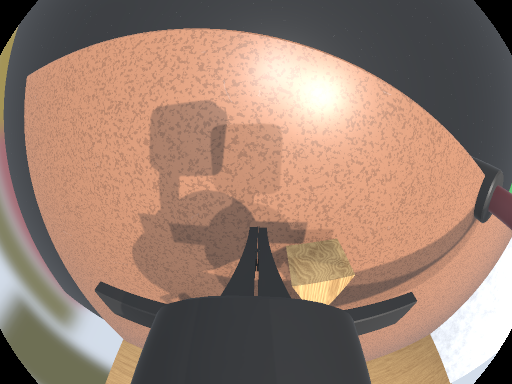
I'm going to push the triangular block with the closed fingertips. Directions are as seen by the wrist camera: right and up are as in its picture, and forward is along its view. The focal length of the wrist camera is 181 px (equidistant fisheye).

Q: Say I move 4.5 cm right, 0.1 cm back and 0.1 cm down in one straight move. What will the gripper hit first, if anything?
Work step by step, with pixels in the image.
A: Path of the gripper's tip: (258, 232) to (331, 232)
Height above the table: 2.7 cm to 2.7 cm
Nothing is in the way.
Answer: Nothing
